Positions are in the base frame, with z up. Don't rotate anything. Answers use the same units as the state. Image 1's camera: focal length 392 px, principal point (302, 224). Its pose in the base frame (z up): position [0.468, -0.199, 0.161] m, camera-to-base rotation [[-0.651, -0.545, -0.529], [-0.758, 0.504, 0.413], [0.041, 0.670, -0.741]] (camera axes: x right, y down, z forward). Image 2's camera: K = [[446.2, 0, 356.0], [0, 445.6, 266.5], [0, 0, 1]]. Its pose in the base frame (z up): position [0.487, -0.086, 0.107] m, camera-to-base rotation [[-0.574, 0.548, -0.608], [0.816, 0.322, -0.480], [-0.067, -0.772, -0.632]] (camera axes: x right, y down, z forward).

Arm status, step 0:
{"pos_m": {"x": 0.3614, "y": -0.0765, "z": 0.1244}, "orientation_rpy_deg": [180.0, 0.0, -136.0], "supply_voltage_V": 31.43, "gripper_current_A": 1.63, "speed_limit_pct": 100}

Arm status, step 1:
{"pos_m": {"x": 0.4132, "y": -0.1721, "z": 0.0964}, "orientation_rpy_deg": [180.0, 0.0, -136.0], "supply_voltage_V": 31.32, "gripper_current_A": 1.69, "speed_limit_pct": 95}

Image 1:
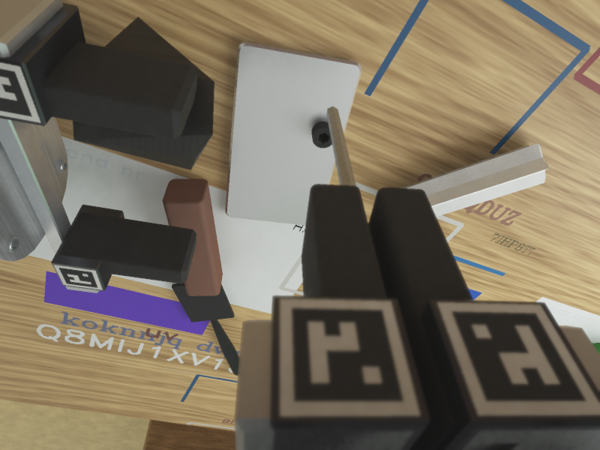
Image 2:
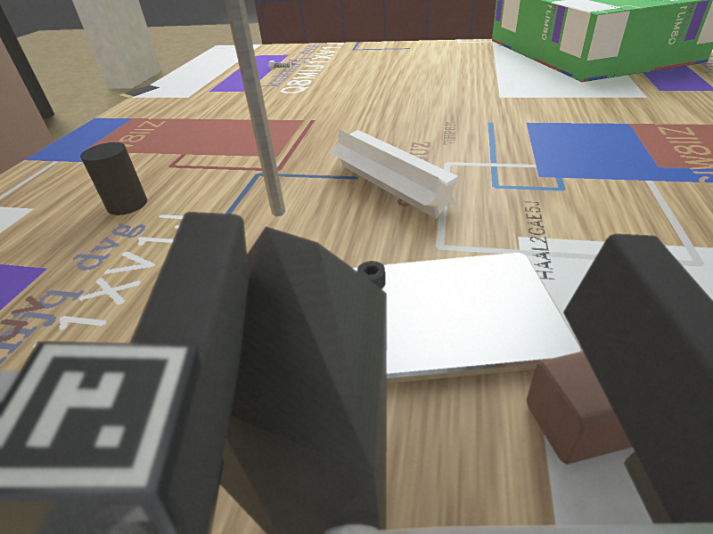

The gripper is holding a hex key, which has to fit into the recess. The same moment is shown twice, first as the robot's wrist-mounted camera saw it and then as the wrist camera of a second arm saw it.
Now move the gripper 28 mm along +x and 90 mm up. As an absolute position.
{"x": 0.4412, "y": -0.1721, "z": 0.1864}
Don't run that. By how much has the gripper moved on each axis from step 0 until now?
{"x": 0.0518, "y": -0.0956, "z": -0.0280}
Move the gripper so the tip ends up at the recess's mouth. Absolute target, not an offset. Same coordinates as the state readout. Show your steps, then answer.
Now at {"x": 0.4132, "y": -0.1721, "z": 0.0964}
Move by {"x": -0.0205, "y": 0.0169, "z": -0.0289}
x: 0.4132 - 0.0205 = 0.3927
y: -0.1721 + 0.0169 = -0.1552
z: 0.0964 - 0.0289 = 0.0675
Final answer: {"x": 0.3927, "y": -0.1552, "z": 0.0675}
